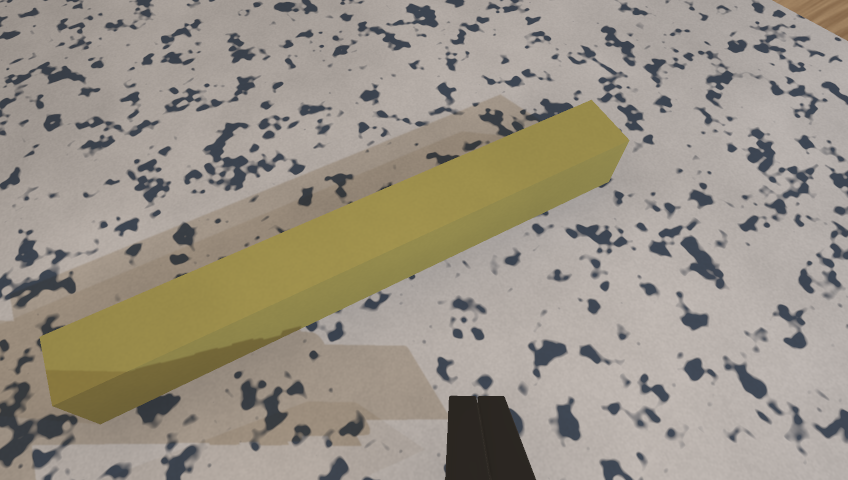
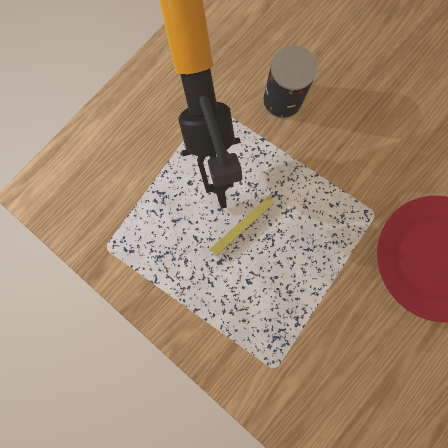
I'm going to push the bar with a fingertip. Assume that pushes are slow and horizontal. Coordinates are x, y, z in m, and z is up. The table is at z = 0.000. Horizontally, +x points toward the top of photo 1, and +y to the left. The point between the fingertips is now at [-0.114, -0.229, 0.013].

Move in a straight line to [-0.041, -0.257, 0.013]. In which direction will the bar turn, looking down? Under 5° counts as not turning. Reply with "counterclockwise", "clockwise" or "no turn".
counterclockwise

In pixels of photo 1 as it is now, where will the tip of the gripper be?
[567, 141]

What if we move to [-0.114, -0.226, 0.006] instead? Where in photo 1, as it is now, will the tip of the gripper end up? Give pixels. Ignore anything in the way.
[458, 429]

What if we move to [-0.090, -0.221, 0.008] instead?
[433, 320]

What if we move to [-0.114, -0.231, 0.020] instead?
[488, 414]

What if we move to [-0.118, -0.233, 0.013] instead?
[494, 445]
